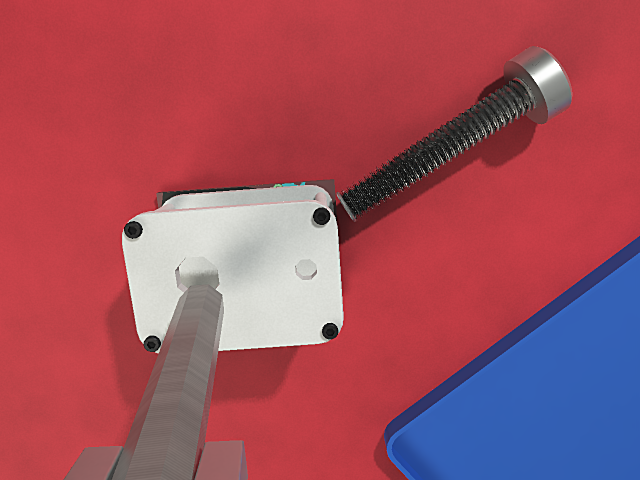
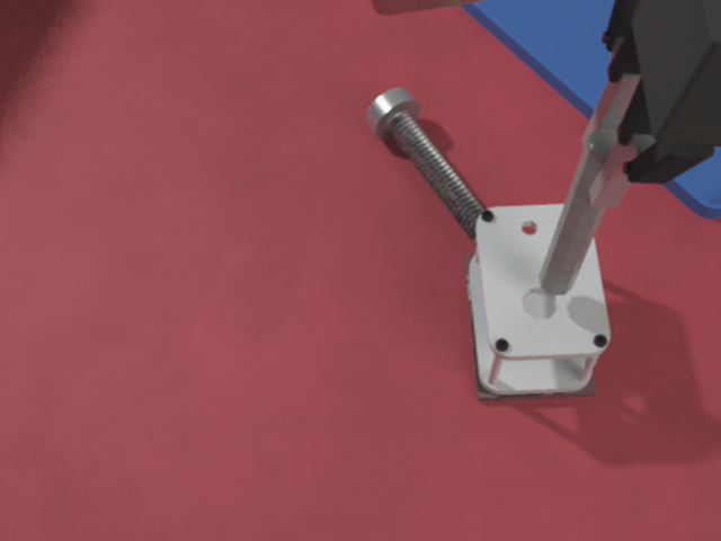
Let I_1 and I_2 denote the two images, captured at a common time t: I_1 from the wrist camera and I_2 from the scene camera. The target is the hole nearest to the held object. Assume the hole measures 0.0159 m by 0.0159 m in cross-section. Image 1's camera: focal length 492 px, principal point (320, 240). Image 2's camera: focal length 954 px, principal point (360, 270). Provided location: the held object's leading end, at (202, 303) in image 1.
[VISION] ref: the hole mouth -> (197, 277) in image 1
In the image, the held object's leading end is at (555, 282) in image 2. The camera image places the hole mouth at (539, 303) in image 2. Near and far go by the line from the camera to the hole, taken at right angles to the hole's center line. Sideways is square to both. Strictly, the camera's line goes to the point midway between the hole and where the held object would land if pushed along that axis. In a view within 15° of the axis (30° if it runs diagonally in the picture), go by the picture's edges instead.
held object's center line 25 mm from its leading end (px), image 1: (193, 337)
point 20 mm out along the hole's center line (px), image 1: (183, 295)
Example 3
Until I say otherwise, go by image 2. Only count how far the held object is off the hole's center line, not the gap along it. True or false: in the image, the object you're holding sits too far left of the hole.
False
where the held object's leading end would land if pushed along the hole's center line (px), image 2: (550, 295)
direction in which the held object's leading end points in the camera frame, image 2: [-0.04, 0.56, 0.83]
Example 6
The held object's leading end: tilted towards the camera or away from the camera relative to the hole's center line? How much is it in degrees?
7.5° towards
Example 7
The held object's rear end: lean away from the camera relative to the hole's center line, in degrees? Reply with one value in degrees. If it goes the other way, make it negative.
7.5
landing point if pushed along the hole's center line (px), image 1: (209, 291)
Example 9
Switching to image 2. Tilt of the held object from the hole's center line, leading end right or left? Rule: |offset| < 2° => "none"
none
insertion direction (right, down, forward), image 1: [-0.01, -0.23, 0.97]
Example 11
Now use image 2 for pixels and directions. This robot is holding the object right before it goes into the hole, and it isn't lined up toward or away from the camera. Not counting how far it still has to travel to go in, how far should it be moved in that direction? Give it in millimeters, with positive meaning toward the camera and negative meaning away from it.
+6 mm
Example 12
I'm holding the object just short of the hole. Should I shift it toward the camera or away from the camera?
I should shift it toward the camera.
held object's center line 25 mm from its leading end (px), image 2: (567, 251)
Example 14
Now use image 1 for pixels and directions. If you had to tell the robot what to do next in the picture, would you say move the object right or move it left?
I'd say move it left.
